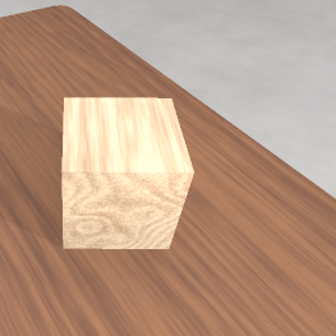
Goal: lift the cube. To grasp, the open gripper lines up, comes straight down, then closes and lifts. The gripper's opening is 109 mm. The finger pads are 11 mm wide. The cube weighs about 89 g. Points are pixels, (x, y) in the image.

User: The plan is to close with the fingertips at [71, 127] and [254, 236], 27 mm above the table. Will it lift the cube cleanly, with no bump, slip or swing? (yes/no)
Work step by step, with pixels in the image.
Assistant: Way in: clear.
The fingers overlap it by 26 mm from their tips.
They meet a corner or a slope.
That's too steep for friction to hold.
Answer: no
